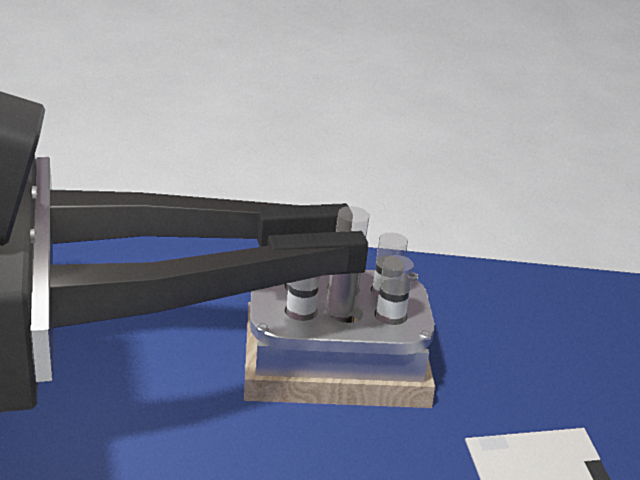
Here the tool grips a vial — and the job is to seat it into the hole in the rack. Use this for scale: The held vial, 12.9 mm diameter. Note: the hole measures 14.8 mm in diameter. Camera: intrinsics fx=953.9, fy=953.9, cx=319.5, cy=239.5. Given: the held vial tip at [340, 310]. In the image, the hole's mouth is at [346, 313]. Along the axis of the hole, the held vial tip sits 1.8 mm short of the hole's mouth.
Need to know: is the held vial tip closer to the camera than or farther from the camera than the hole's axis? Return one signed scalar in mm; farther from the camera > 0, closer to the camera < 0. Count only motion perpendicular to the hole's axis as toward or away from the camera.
-1.0
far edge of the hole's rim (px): [347, 303]
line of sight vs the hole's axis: 56 degrees
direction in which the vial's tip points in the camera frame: [-0.10, 0.84, 0.53]
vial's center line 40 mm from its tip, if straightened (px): [349, 230]
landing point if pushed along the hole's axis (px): [340, 313]
